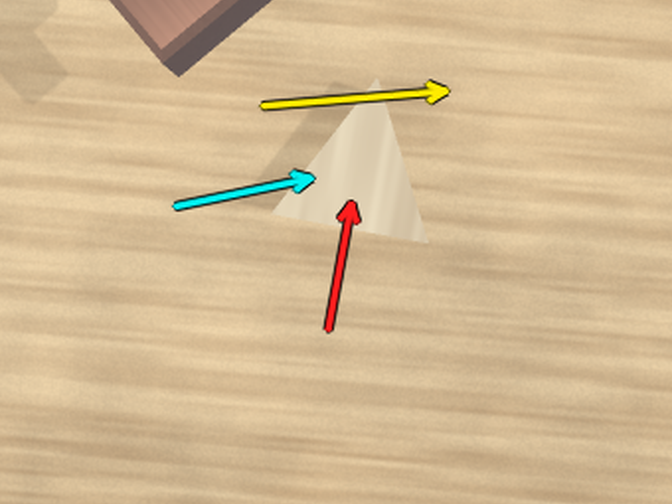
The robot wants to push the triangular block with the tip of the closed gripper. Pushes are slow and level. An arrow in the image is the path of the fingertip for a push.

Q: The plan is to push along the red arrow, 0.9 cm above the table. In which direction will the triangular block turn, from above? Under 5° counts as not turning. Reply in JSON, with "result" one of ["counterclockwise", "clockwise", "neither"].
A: {"result": "neither"}
